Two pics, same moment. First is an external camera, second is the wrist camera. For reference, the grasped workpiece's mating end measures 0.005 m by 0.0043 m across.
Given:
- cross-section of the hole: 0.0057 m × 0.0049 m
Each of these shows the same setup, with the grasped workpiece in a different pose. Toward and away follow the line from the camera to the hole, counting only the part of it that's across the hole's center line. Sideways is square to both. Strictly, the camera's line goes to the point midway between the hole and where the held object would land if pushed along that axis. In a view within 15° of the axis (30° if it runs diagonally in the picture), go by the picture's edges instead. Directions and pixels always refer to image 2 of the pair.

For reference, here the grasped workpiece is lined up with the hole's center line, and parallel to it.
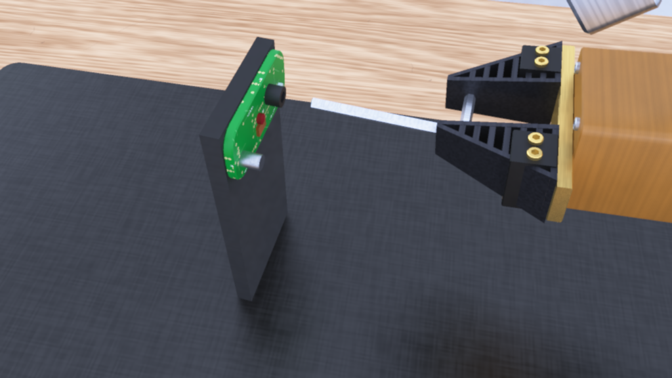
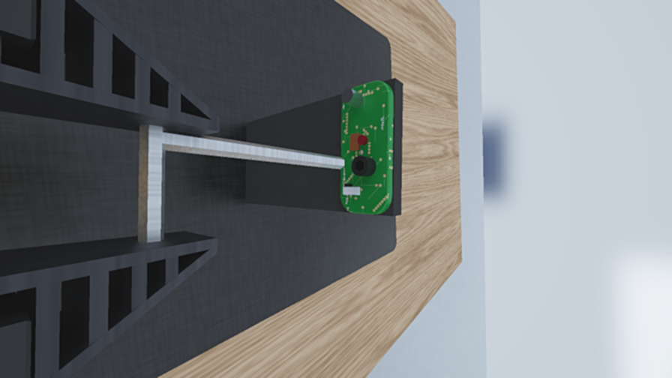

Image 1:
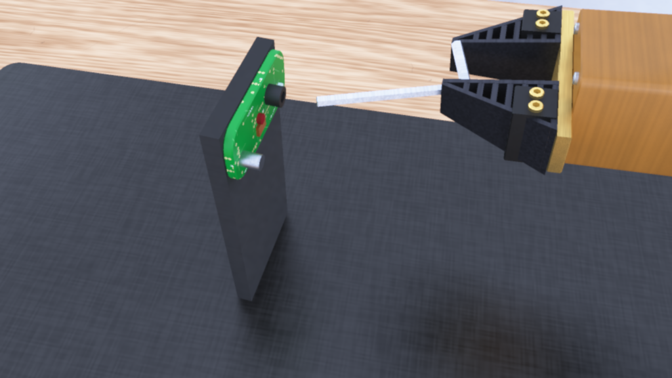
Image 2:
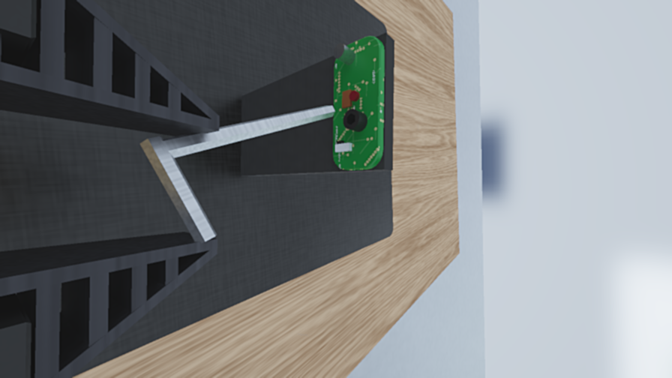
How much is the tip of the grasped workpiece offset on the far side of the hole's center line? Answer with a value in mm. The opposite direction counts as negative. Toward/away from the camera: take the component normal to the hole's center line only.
-1.2
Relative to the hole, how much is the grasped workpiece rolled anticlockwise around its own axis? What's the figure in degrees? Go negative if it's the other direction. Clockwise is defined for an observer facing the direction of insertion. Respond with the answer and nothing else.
17
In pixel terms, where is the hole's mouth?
[350, 119]
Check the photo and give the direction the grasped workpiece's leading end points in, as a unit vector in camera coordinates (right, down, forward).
[0.58, -0.36, 0.73]

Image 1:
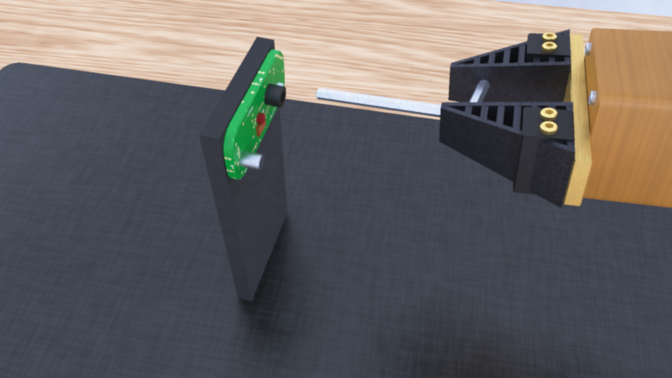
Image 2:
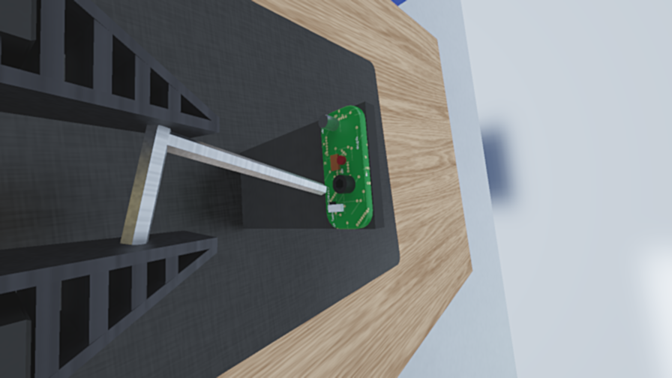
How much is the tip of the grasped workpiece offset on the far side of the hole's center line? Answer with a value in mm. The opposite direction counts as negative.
-3.7
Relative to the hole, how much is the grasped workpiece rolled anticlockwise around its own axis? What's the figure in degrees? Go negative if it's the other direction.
-7
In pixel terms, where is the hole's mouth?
[339, 184]
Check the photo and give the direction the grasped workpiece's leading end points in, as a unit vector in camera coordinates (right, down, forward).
[0.51, 0.18, 0.84]

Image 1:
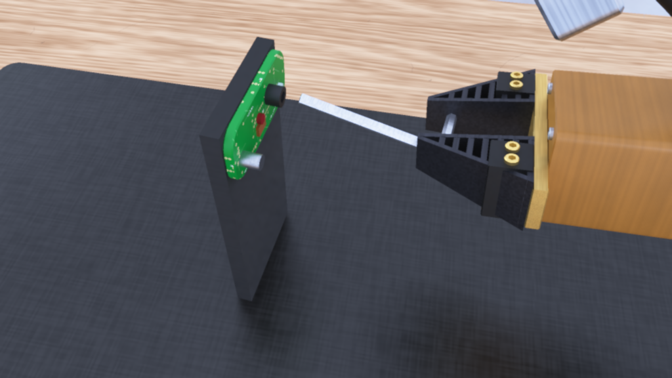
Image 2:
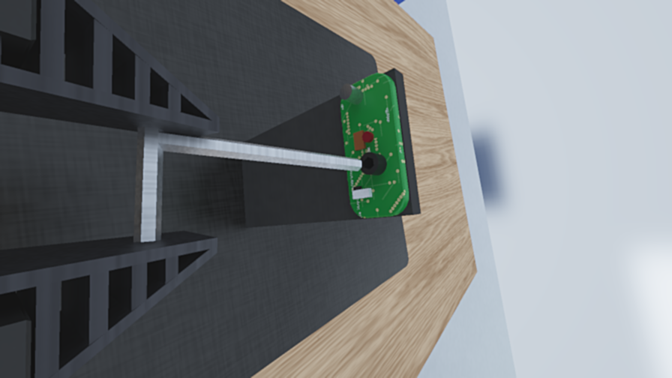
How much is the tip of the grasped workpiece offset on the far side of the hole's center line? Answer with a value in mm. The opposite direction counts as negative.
-0.5
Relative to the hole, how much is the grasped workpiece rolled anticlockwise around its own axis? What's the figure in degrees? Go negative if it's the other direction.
-1
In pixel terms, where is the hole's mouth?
[368, 163]
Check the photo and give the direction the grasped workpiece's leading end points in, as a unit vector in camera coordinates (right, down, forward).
[0.78, 0.03, 0.63]

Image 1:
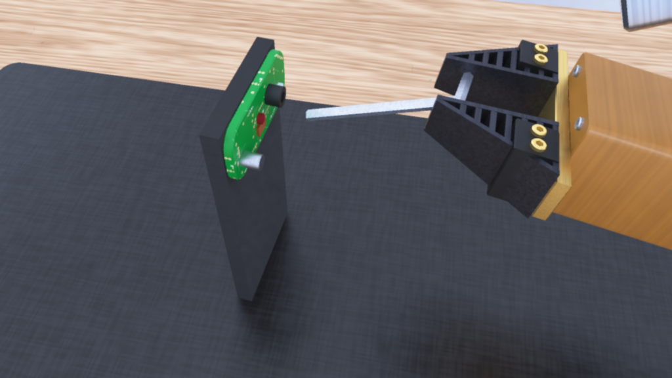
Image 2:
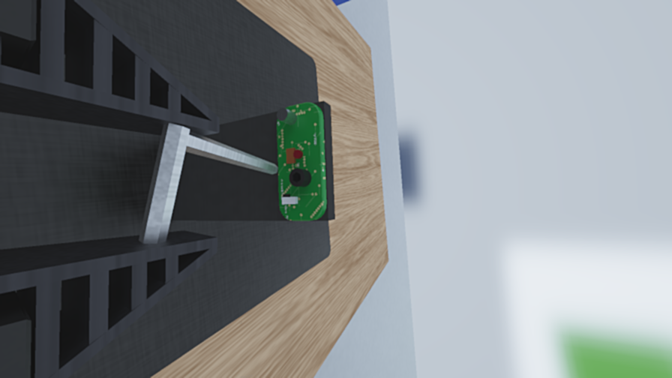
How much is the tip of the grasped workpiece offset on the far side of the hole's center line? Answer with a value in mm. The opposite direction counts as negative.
5.1
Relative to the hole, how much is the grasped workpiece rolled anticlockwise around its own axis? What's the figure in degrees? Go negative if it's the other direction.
-14
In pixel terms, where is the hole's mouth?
[296, 177]
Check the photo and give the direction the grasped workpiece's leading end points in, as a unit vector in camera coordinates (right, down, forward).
[0.08, 0.03, 1.00]
